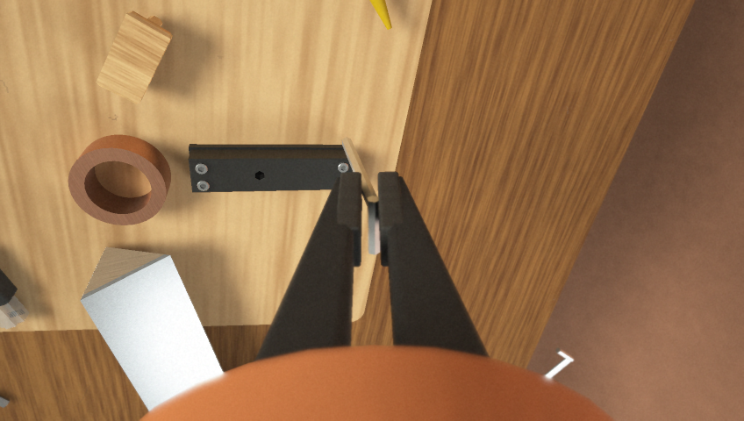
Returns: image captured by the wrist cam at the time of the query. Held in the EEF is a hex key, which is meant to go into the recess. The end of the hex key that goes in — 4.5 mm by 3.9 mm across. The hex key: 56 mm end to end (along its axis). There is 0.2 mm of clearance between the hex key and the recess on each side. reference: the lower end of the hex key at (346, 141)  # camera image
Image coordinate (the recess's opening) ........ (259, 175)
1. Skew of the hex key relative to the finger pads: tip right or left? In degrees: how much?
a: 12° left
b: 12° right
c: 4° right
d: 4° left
a

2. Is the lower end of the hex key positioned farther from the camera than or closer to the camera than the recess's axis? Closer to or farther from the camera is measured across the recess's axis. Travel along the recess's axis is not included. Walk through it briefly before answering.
Tip at (346, 141), recess at (259, 175)
Gap along the axis ≈ 26.1 mm
Pushed straight in, it lands at (337, 120)
Its miss has a component of 41.8 px closer to the camera
Scale that way ≈ 1.94 px/mm
Offset = 41.8 / 1.94 = 21.5 mm
=> closer

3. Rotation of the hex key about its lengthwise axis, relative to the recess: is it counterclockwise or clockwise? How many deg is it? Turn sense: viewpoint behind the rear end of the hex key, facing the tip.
Hard to tell from this view: probably between 3° clockwise and 25° counterclockwise. I'd look again from closer, or from another side.
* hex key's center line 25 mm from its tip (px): (357, 166)
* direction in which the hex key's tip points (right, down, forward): [-0.22, -0.50, 0.84]
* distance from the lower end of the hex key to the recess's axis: 46.3 mm
